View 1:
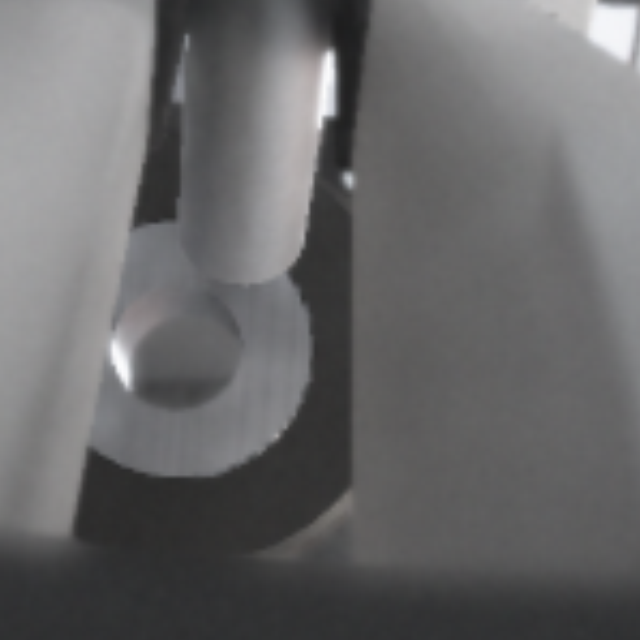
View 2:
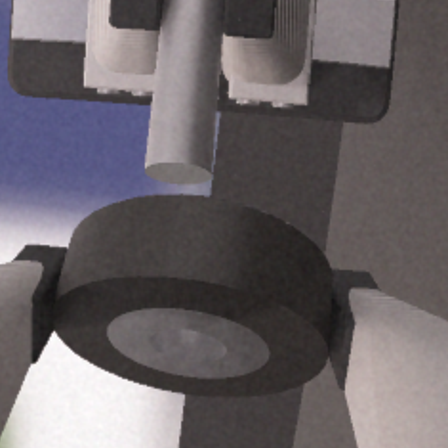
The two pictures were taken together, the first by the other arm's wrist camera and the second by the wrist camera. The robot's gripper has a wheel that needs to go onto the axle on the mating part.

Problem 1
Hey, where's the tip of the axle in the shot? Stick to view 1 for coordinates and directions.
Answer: (241, 230)
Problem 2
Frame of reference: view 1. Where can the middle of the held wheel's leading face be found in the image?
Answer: (177, 346)
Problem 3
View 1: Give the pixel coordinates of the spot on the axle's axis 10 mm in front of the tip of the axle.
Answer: (234, 302)
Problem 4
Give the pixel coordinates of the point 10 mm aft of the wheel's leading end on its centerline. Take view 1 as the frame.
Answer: (187, 371)
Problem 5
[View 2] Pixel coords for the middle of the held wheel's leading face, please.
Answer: (200, 268)
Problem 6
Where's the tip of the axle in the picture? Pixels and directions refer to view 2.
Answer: (178, 173)
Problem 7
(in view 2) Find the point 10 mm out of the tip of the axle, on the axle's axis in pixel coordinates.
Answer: (171, 249)
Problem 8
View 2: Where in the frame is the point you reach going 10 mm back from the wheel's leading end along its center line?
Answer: (189, 338)
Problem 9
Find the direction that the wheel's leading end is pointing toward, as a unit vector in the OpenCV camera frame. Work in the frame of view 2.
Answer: [0.14, -0.79, 0.59]
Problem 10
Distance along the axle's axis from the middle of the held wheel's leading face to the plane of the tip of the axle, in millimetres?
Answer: 11.4 mm
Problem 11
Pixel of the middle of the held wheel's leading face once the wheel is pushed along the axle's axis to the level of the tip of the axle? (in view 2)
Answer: (207, 184)
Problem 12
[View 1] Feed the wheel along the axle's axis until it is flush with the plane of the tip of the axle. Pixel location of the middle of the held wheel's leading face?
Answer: (180, 268)
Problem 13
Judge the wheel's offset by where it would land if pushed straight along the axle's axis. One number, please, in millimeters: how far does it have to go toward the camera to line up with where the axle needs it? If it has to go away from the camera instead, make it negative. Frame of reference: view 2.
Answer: +3.5 mm
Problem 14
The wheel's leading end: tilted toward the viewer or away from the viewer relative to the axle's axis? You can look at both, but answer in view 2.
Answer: away
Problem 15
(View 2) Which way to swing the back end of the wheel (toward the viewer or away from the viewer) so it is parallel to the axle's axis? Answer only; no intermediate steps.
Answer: away
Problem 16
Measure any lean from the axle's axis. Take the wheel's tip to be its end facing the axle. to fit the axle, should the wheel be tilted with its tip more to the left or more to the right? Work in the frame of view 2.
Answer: left
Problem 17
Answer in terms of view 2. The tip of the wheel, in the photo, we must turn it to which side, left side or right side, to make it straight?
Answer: left
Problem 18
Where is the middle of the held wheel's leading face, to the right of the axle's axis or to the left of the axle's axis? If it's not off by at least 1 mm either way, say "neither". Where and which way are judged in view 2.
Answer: right
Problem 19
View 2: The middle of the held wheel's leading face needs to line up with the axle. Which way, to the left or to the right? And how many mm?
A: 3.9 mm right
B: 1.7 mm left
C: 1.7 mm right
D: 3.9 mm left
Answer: D
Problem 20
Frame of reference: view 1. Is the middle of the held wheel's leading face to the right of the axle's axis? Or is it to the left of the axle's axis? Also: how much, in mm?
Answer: left, 4.0 mm
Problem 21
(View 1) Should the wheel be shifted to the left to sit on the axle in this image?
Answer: No
